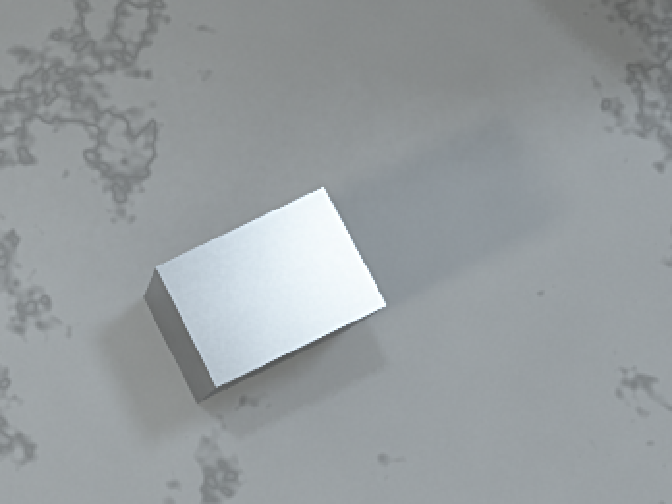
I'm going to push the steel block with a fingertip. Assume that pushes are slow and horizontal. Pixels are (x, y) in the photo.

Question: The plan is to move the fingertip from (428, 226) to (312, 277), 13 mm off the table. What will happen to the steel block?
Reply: It slides along with almost no turn.

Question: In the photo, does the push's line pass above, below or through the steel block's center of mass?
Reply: Through it

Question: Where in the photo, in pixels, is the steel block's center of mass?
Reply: (256, 300)

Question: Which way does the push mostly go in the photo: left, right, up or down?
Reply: left
